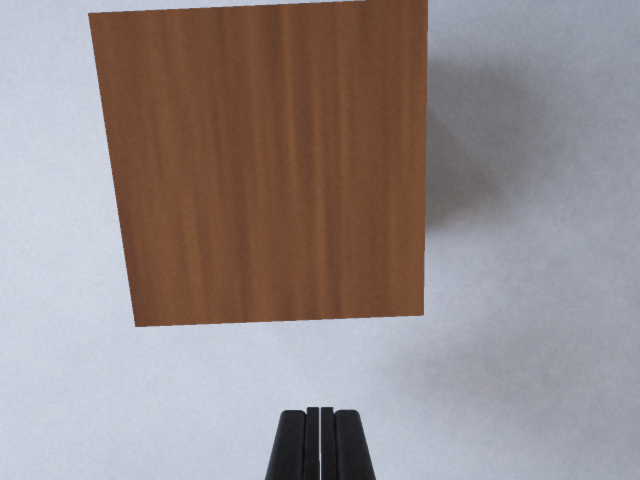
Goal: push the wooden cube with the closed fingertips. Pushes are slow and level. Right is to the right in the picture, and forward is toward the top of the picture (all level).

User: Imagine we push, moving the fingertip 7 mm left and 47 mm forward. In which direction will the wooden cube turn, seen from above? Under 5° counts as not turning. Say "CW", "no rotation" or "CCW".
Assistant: no rotation

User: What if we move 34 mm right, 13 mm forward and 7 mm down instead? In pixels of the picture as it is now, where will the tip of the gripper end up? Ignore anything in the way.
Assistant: (487, 364)
